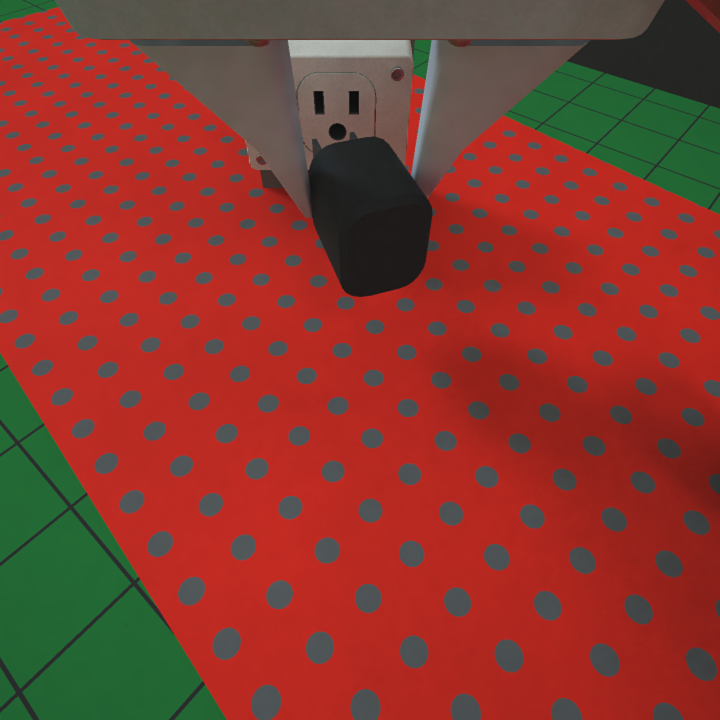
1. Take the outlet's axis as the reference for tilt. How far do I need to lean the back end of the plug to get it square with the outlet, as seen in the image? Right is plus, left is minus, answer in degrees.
-19°

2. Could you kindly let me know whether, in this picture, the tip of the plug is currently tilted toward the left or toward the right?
The tip is tilted toward the left.

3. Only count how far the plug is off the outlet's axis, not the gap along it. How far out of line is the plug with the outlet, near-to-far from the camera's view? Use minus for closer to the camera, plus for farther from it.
-0.7 mm

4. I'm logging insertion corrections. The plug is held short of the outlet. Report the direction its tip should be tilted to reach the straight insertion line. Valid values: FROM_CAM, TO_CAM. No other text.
TO_CAM
